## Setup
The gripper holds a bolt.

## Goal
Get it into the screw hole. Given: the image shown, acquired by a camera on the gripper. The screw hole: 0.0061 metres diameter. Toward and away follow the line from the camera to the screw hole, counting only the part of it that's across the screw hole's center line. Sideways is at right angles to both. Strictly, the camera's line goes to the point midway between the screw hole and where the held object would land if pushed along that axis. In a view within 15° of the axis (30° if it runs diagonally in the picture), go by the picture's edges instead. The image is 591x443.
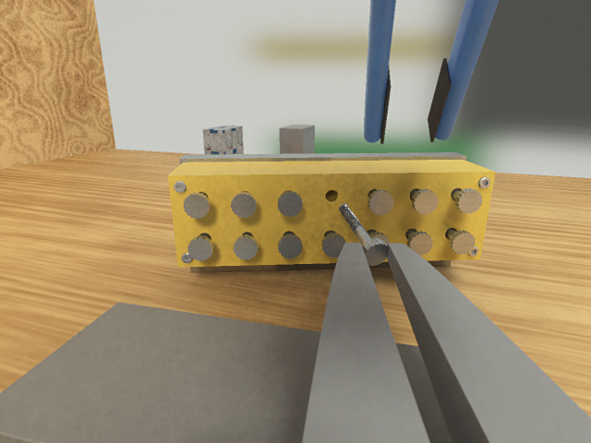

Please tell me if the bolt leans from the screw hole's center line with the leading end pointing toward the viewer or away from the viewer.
Toward
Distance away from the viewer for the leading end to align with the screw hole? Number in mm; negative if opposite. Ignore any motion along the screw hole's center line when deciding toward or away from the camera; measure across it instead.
-5.5
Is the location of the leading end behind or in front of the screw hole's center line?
Behind
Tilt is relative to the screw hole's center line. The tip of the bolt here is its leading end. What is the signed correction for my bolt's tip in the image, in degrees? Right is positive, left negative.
3°
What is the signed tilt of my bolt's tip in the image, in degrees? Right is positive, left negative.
-3°
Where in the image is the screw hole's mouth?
[331, 196]
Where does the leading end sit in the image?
[343, 207]
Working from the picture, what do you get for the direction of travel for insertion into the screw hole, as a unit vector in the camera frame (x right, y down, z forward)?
[-0.06, -0.33, 0.94]
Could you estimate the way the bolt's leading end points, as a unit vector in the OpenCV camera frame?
[-0.27, -0.55, 0.79]
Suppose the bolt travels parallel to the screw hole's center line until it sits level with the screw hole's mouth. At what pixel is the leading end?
[340, 203]
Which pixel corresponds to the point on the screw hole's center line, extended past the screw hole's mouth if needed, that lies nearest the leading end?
[334, 200]
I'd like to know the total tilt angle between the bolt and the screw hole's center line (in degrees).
20°
